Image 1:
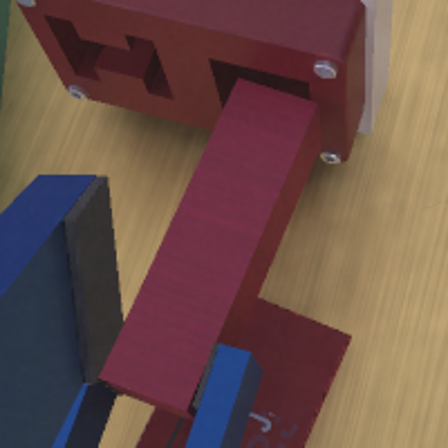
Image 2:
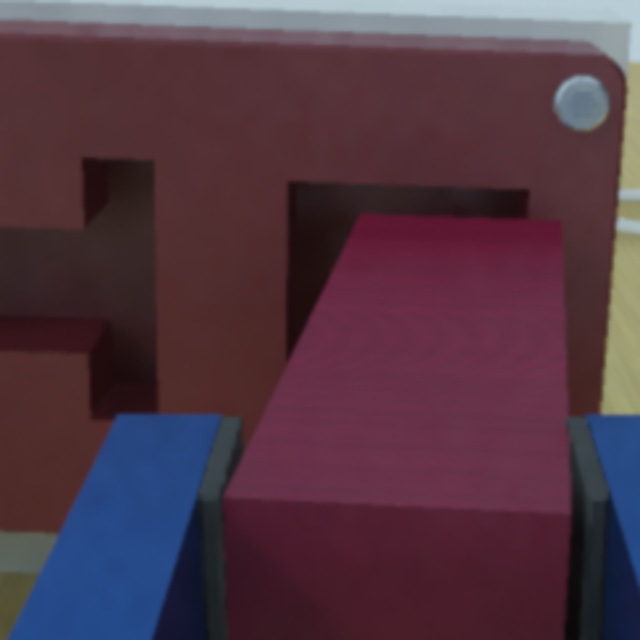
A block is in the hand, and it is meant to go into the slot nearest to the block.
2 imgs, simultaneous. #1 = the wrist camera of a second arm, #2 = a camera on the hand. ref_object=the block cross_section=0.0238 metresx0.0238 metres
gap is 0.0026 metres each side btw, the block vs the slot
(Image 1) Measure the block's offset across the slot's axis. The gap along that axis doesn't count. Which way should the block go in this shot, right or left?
It should go left.
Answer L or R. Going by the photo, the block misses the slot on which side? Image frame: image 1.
R
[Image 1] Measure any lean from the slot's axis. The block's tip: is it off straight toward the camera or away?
Toward, by 3°.
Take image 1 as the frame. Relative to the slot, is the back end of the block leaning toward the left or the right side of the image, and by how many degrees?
Toward the left side, 4 degrees
